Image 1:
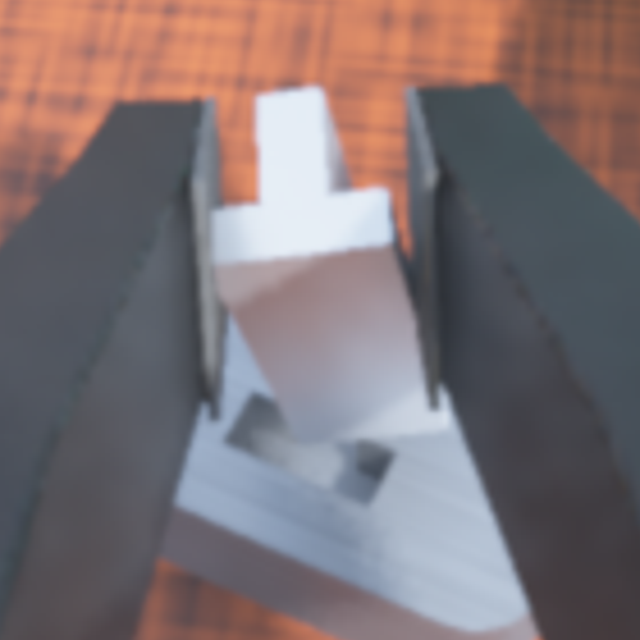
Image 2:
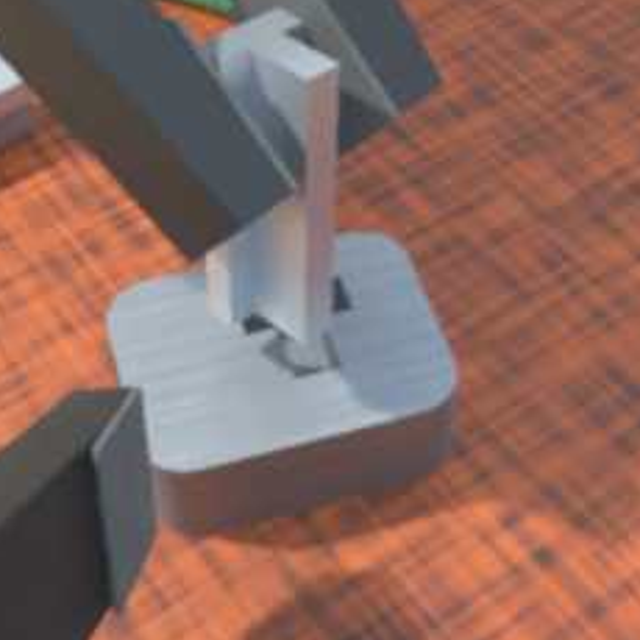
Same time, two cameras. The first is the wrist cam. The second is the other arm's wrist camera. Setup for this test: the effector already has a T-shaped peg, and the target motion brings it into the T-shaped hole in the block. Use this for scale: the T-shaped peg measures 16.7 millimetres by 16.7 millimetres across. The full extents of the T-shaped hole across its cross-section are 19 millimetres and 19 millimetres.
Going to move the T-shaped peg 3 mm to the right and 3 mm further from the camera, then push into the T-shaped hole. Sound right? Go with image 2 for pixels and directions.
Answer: Not yet. Tilt the T-shaped peg's tail end 3.0 degrees to the left and 9.8 degrees nearer to the camera, pivoting on its leading end. Turn it 28.4 degrees clockwise, as seen from its tail end. Then make that move, and push it straight in.

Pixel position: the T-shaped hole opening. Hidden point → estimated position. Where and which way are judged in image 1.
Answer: x=331, y=408

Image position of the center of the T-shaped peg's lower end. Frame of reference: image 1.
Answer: x=369, y=369

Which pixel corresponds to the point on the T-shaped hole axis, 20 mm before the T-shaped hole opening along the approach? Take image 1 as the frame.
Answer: x=328, y=323

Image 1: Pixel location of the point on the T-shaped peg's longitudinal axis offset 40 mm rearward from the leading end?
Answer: x=306, y=206

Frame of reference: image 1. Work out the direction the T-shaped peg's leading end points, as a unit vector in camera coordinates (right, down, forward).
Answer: [0.22, 0.48, 0.85]

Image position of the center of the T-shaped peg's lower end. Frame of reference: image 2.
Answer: x=281, y=312

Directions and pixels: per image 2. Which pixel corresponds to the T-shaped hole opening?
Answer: x=302, y=330

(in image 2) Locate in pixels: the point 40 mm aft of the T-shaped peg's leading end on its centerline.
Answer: x=280, y=93

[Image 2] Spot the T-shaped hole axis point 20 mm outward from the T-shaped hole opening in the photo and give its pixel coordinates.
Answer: x=297, y=249

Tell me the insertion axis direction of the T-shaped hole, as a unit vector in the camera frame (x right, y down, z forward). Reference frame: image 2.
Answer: [0.01, 0.56, 0.83]

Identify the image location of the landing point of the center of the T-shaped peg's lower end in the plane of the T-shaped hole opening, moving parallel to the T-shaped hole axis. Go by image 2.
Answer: x=284, y=345

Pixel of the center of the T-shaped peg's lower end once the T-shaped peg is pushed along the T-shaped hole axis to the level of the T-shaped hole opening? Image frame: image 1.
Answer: x=369, y=404

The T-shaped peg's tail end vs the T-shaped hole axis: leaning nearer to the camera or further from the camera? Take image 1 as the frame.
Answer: Nearer

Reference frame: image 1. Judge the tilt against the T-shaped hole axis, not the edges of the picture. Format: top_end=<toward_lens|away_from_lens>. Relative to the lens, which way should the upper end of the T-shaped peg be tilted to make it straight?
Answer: top_end=away_from_lens
